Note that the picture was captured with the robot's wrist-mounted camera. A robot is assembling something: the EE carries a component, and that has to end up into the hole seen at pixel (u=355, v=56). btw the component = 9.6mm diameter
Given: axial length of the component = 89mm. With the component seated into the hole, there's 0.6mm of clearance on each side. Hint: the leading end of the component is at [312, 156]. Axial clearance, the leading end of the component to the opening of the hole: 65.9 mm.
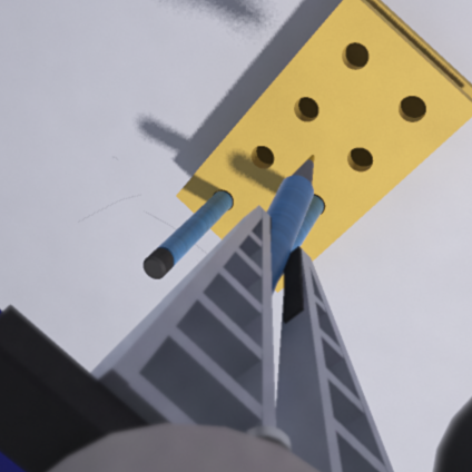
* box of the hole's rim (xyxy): [341, 42, 369, 69]
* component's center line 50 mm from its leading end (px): [272, 242]
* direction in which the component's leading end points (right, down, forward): [0.27, -0.42, 0.87]
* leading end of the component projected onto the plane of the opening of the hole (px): [355, 104]
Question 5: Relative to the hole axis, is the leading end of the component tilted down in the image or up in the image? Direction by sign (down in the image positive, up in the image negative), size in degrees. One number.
-6
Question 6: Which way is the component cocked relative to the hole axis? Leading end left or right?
left
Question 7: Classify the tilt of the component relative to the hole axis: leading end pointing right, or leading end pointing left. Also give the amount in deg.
left, 4°
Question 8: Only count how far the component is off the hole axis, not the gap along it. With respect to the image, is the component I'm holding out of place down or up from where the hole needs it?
down
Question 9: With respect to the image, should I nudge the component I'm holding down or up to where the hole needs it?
up
